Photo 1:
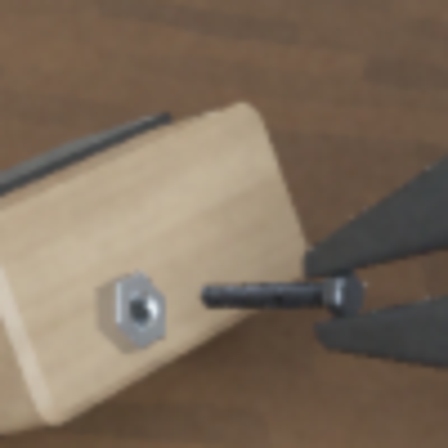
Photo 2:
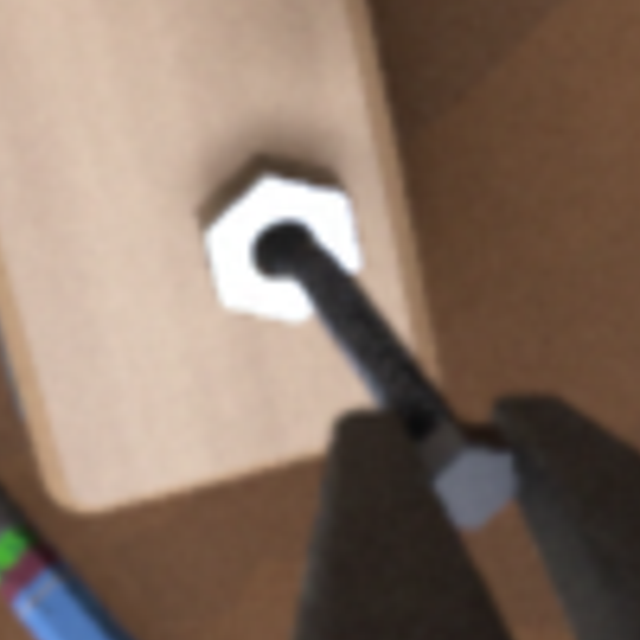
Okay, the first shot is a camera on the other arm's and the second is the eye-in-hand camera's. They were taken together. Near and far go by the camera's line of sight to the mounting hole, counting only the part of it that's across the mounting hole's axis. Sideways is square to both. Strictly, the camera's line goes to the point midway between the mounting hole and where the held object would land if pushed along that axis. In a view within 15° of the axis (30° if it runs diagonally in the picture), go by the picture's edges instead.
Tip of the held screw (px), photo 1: (207, 296)
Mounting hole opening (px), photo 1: (142, 310)
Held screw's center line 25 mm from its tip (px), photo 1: (329, 294)
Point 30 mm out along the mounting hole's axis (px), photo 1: (286, 276)
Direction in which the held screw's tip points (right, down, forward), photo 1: [-0.73, 0.01, 0.68]
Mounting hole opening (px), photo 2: (284, 250)
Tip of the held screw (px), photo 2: (313, 265)
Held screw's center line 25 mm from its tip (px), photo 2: (446, 451)
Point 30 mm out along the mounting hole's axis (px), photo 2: (366, 454)
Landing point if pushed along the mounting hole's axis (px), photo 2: (287, 203)
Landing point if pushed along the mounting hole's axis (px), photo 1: (159, 307)
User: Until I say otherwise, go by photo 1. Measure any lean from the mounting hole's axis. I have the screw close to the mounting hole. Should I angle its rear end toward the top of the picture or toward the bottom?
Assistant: Top
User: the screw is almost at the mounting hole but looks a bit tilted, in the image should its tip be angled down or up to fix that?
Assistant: its tip should be angled down.
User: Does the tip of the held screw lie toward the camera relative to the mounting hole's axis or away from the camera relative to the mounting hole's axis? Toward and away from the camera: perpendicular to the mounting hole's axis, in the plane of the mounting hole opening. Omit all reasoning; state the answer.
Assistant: Away
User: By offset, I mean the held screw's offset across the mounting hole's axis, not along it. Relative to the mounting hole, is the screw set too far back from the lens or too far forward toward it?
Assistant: Too far back from the lens, 4.0 mm.
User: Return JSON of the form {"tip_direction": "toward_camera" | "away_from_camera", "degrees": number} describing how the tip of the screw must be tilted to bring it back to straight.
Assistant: {"tip_direction": "toward_camera", "degrees": 3}
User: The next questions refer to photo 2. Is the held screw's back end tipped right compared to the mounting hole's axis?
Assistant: Yes
